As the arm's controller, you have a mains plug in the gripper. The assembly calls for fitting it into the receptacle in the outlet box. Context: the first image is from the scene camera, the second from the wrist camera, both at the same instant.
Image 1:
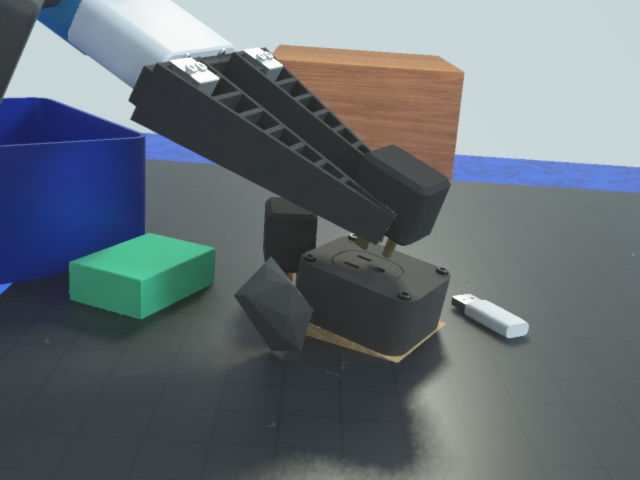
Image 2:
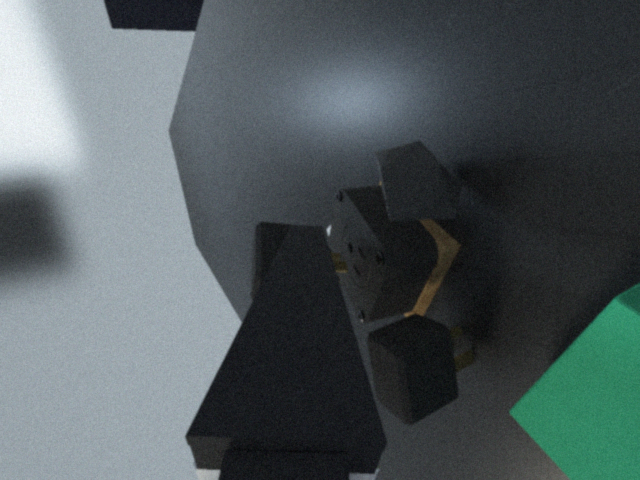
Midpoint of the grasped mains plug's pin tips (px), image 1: (376, 249)
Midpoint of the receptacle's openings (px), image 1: (367, 265)
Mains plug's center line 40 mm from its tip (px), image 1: (404, 176)
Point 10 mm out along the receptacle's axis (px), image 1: (372, 245)
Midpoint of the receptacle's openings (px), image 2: (355, 255)
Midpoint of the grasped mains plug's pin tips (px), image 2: (341, 266)
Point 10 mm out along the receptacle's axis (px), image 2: (337, 258)
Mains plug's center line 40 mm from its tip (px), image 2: (265, 261)
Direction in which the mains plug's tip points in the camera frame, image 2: [0.96, 0.08, 0.27]
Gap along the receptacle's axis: 7 mm
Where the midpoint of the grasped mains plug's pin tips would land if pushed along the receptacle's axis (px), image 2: (352, 264)
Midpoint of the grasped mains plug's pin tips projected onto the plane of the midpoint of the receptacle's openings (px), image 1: (373, 261)

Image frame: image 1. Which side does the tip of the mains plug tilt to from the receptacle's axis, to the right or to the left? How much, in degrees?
Left, 7°

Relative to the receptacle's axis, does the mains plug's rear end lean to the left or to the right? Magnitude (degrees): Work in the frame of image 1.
Right, 7°

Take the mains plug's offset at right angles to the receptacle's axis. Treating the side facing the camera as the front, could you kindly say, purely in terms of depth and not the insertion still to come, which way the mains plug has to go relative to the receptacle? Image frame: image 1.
Toward the front

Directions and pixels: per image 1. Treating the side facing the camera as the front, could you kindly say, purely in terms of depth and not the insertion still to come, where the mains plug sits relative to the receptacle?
Behind it

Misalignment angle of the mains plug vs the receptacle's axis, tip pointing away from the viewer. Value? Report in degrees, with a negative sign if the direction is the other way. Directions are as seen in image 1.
11

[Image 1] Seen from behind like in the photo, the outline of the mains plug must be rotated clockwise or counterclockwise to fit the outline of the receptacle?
counterclockwise

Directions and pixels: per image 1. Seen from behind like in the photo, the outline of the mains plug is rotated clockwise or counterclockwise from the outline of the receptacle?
clockwise
